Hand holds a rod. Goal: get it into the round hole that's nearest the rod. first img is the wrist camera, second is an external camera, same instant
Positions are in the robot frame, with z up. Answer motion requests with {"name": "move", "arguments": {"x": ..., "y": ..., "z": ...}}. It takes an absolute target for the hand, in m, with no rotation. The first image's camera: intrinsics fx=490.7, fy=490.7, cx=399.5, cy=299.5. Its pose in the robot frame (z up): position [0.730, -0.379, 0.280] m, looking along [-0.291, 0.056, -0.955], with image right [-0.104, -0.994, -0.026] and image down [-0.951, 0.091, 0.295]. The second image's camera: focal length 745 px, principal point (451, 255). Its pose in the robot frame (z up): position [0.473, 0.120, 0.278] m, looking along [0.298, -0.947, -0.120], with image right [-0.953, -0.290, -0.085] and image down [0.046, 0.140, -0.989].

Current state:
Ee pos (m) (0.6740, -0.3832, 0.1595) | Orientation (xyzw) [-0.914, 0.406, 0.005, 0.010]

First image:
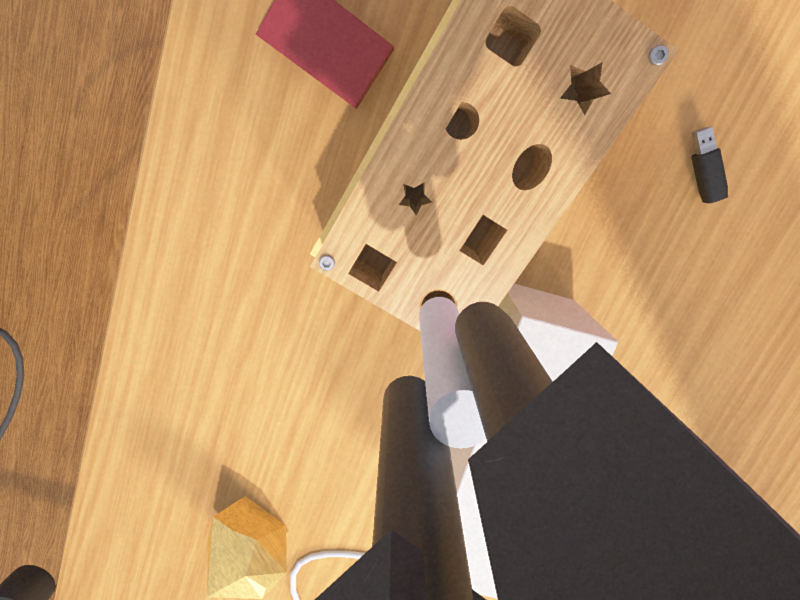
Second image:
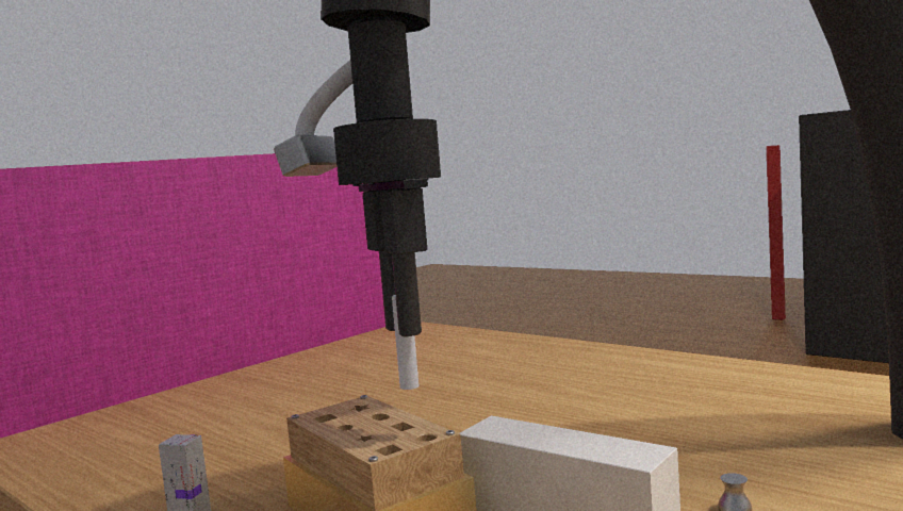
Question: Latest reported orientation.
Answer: [-0.914, 0.406, 0.005, 0.010]
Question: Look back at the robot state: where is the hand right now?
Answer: (0.6740, -0.3832, 0.1595)
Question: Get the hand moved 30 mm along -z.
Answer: {"name": "move", "arguments": {"x": 0.6740, "y": -0.3832, "z": 0.1295}}
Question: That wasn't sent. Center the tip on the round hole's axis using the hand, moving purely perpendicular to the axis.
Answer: {"name": "move", "arguments": {"x": 0.6645, "y": -0.3842, "z": 0.1595}}
